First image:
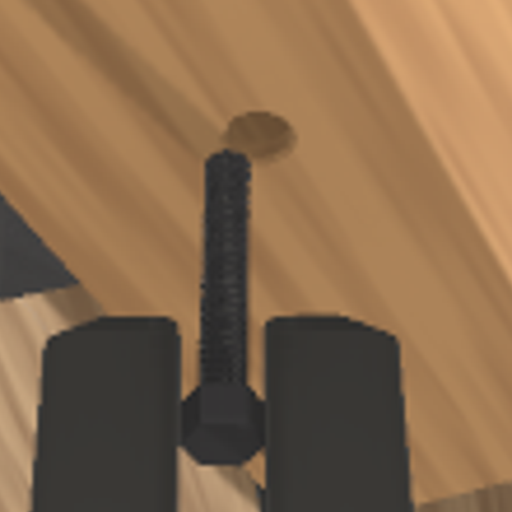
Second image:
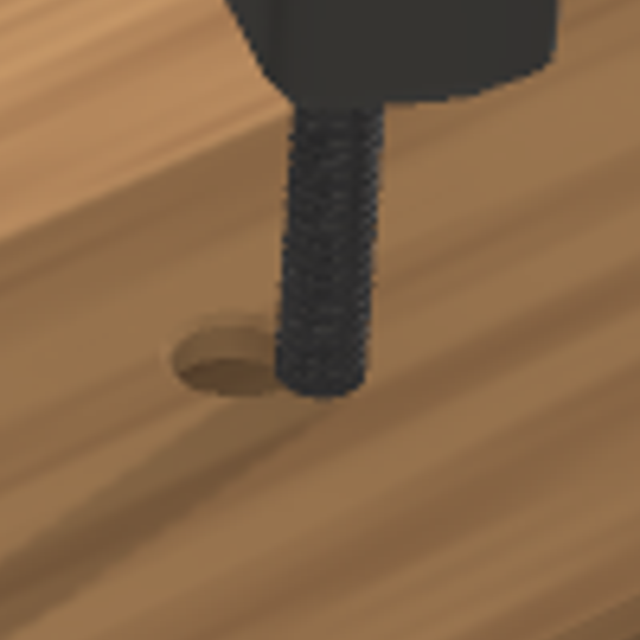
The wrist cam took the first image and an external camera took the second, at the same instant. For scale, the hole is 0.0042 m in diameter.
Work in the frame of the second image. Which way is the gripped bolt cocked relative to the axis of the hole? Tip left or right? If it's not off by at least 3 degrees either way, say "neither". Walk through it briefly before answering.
Tip at [319, 375]
10 mm back along its center line: [338, 114]
If it were straight, that would be at [338, 114]
The difference has a component of 0.0 px right
At about 32.56 px/mm, that's 0.0 / 32.56 = 0.0 mm
Its back end leans asin(0.0 / 10) = 0° that way
Final answer: neither
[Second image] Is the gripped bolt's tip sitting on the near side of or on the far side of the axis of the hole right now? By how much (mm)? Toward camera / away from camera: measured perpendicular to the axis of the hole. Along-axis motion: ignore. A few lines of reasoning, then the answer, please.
The second image: tip at [319, 375], hole at [235, 353]
The first image: tip at [227, 164], hole at [258, 138]
Let g be the gap along the axis, d the offset away from the second image's camera, and s the offset to the right in the second image
s ≈ 2.7 mm
In the second image it looks -0.6 mm out along the axis: 0.82 g + 0.57 d = -0.6
In the first image it looks -2.0 mm across the axis (right is positive): 0.95 d - 0.31 s = -2.0
Solving: g = 0.1 mm, d = -1.2 mm
Final answer: near side, 1.2 mm
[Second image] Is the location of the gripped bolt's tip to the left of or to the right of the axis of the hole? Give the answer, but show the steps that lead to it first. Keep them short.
Tip at [319, 375], hole at [235, 353]
Gap along the axis ≈ 0.1 mm
Pushed straight in, it lands at [319, 378]
Its miss has a component of 85.3 px right
Scale that way ≈ 31.56 px/mm
Offset = 85.3 / 31.56 = 2.7 mm
Final answer: right
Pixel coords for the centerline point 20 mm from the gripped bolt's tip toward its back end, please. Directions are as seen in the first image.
[222, 424]
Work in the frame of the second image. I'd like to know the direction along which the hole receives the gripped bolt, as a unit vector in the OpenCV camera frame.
[0.08, 0.79, 0.61]
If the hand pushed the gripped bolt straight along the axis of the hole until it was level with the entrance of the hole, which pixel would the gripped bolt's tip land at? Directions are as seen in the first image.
[227, 162]
